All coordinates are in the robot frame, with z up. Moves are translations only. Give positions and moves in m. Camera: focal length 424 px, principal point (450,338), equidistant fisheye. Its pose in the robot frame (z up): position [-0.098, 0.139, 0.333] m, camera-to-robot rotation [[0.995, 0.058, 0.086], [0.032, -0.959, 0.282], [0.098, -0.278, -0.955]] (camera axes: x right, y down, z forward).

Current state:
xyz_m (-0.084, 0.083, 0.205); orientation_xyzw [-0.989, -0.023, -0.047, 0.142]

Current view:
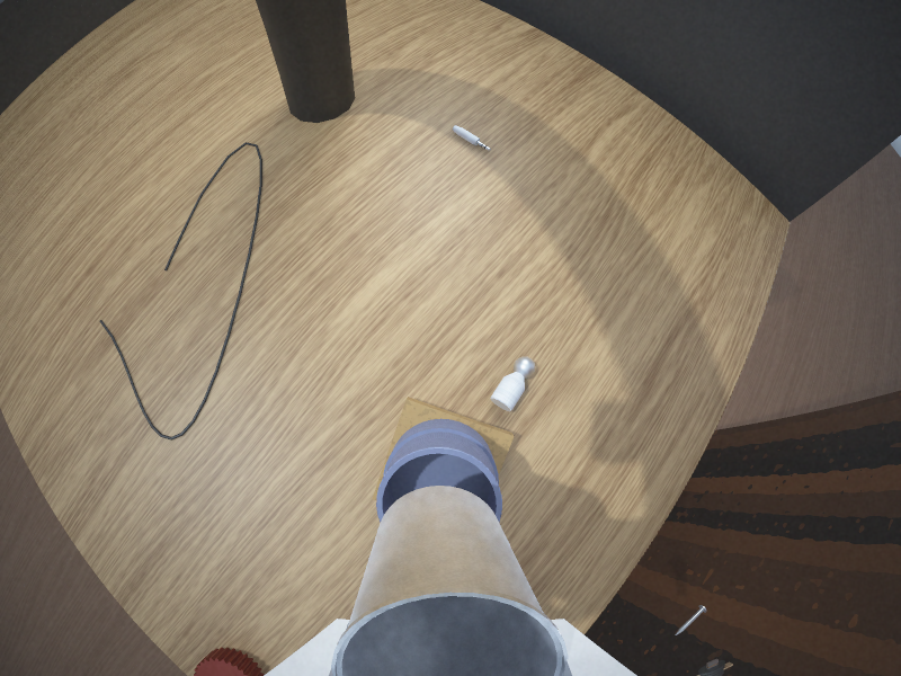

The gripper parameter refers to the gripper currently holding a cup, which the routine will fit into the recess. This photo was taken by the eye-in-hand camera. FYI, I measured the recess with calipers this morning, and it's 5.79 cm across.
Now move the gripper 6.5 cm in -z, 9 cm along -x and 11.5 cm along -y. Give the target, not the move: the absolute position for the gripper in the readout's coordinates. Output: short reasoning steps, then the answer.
Now at (-0.084, 0.083, 0.205)
Move by (-0.090, -0.115, -0.065)
x: -0.084 - 0.090 = -0.174
y: 0.083 - 0.115 = -0.032
z: 0.205 - 0.065 = 0.140
Answer: (-0.174, -0.032, 0.140)
